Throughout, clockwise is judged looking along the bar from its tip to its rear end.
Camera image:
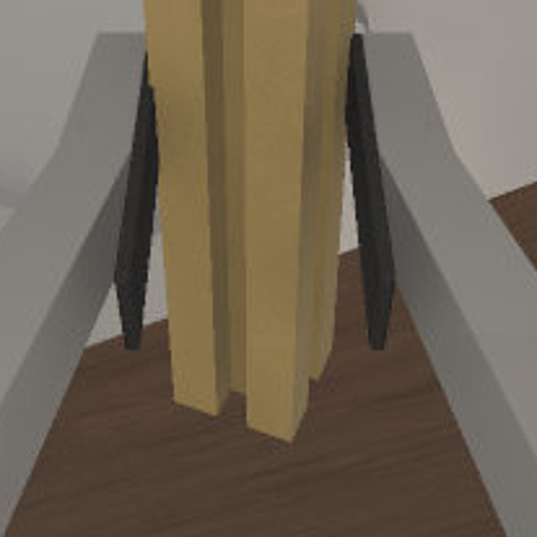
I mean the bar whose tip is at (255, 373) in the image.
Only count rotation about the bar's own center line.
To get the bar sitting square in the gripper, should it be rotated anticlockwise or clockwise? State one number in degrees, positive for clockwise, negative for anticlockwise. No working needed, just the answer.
22

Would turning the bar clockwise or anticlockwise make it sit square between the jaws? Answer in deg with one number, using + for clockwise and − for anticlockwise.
22
